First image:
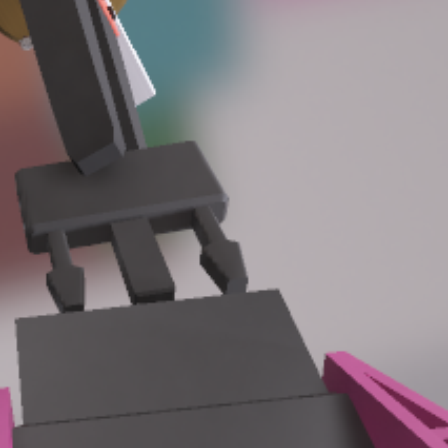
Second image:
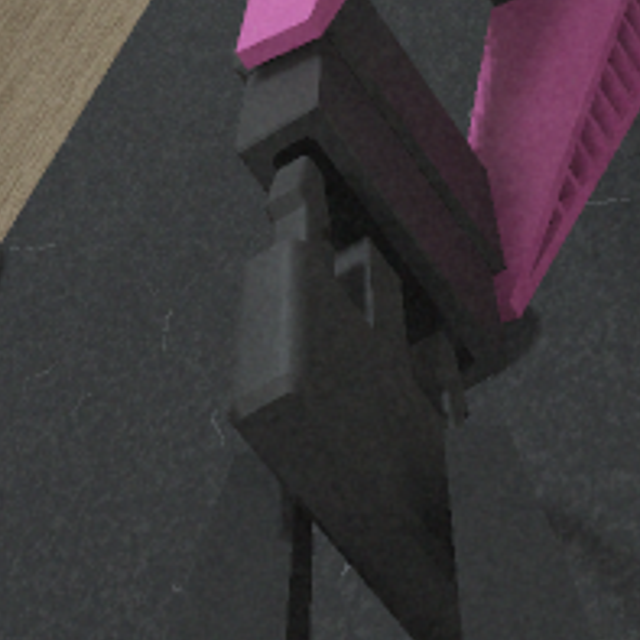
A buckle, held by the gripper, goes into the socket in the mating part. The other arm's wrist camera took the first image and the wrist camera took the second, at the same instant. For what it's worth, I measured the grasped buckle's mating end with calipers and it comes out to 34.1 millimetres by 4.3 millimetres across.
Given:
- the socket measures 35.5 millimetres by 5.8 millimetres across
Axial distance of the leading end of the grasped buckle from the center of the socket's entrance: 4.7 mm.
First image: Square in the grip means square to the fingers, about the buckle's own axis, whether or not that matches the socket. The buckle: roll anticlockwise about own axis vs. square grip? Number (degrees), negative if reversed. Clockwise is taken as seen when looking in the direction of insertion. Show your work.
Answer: Across its leading end, its midline runs from (64, 315) to (247, 286)
Square in the fingers, that would run from (75, 340) to (243, 257)
So it's rolled about 26° anticlockwise
=> +26
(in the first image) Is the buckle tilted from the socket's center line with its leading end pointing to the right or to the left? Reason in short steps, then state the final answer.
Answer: Leading end at (155, 301)
30 mm back along its center line: (115, 196)
If it were straight, that would be at (124, 195)
The difference has a component of 8.7 px to the left
At about 5.2 px/mm, that's 8.7 / 5.2 = 1.7 mm
Its tail end leans asin(1.7 / 30) = 3° that way, so its leading end points to the right
=> right
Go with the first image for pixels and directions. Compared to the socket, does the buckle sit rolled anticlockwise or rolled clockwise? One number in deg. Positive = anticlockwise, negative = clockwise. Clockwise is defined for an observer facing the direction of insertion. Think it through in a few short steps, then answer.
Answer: Across its leading end, its midline runs from (64, 315) to (247, 286)
Matched to the socket, that would run from (64, 315) to (247, 286)
So it's rolled about 0°
=> 0
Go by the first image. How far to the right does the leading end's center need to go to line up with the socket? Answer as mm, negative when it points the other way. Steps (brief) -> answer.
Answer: Leading end at (155, 301), socket at (143, 326)
Gap along the axis ≈ 4.7 mm
Pushed straight in, it lands at (161, 321)
Its miss has a component of 18.7 px to the right
Scale that way ≈ 6.33 px/mm
Offset = 18.7 / 6.33 = 3.0 mm
=> -3.0
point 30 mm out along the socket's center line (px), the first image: (113, 213)
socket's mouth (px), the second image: (375, 263)
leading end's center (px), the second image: (367, 264)
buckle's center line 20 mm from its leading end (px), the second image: (375, 386)
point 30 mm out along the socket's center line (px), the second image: (380, 440)
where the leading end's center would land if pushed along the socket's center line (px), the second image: (366, 242)
